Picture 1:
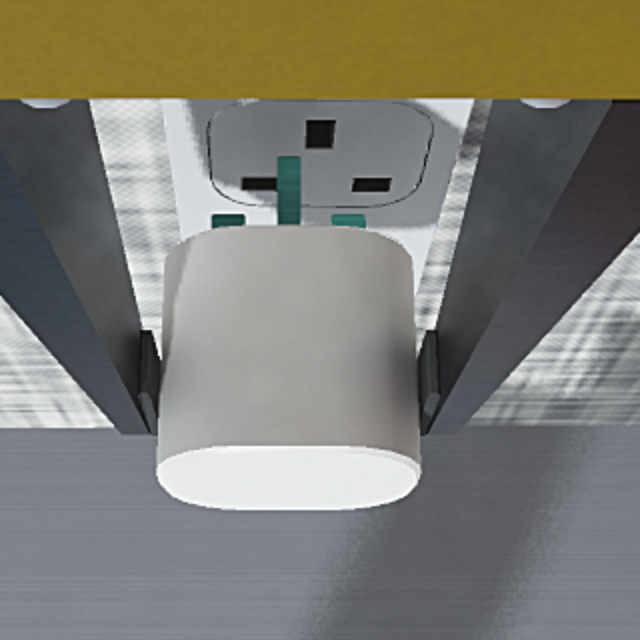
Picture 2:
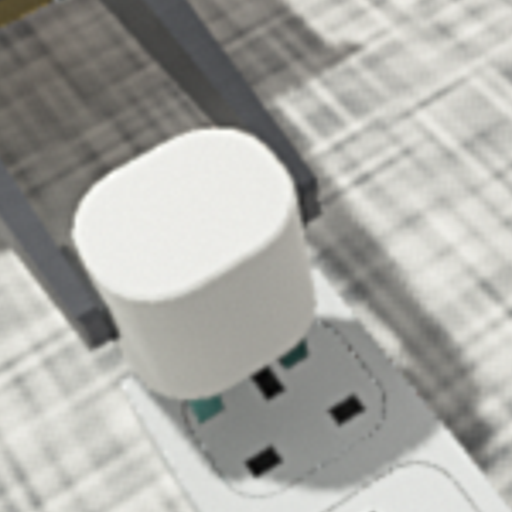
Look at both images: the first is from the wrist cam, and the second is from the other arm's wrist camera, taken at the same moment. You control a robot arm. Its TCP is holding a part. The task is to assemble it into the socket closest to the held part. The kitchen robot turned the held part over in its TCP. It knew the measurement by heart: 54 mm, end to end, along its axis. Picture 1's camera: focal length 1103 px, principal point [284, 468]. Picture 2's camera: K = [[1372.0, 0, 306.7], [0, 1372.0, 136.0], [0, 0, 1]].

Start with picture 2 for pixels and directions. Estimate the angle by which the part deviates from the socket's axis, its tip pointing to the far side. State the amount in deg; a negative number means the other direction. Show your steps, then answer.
If it were straight, the part would be seen about 33° from end-on
It's seen about 33° from end-on
Its tail end leans 33 - 33 = 0°
So: 0

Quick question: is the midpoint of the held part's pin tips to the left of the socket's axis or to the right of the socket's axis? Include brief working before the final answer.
Tip at [229, 355], socket at [283, 404]
Gap along the axis ≈ 13.4 mm
Pushed straight in, it lands at [238, 385]
Its miss has a component of 37.5 px left
Scale that way ≈ 4.38 px/mm
Offset = 37.5 / 4.38 = 8.6 mm
So: left

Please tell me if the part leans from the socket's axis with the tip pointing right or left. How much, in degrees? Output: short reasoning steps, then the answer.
Tip at [229, 355]
50 mm back along its center line: [187, 220]
If it were straight, that would be at [187, 220]
The difference has a component of 0.0 px right
At about 5.13 px/mm, that's 0.0 / 5.13 = 0.0 mm
Its tail end leans asin(0.0 / 50) = 0° that way
So: 0°

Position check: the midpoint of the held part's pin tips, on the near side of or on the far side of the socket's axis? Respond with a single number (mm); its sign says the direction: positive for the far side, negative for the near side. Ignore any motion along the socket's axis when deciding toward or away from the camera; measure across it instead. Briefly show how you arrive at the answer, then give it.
Picture 2: tip at [229, 355], socket at [283, 404]
Picture 1: tip at [288, 191], socket at [318, 157]
Let g be the gap along the axis, d the offset away from picture 2's camera, and s the offset to the right in picture 2
s ≈ -8.6 mm
In picture 2 it looks 13.8 mm out along the axis: 0.51 g + 0.86 d + 0.02 s = 13.8
In picture 1 it looks 5.6 mm out along the axis: 0.84 g - 0.51 d + 0.18 s = 5.6
Solving: g = 13.5 mm, d = 8.2 mm
So: 8.2
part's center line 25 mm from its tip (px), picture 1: [288, 320]
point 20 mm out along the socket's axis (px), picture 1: [319, 252]
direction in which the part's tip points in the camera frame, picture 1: [0.00, -0.96, 0.29]
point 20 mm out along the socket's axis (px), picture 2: [271, 358]
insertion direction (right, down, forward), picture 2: [0.12, 0.65, 0.75]
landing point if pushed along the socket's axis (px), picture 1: [288, 125]

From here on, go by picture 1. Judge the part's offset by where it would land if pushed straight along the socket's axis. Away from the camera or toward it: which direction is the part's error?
Toward the camera.

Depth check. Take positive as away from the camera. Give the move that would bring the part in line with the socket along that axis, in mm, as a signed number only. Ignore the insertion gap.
+10.6
